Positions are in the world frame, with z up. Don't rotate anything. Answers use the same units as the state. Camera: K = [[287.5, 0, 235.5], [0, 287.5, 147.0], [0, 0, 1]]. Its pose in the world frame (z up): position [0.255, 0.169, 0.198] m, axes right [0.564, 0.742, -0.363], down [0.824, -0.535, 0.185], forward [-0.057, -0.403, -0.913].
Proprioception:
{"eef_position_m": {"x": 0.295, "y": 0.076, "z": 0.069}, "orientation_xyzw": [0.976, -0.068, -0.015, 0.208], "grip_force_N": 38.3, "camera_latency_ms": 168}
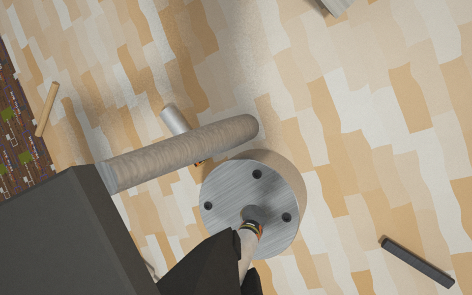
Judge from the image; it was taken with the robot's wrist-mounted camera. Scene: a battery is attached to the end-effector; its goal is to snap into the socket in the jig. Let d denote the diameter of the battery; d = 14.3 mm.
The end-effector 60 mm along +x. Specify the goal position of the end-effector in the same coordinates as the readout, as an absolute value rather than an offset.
{"x": 0.355, "y": 0.076, "z": 0.069}

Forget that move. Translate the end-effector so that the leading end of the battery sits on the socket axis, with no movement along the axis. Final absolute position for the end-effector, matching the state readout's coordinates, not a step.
{"x": 0.292, "y": 0.076, "z": 0.069}
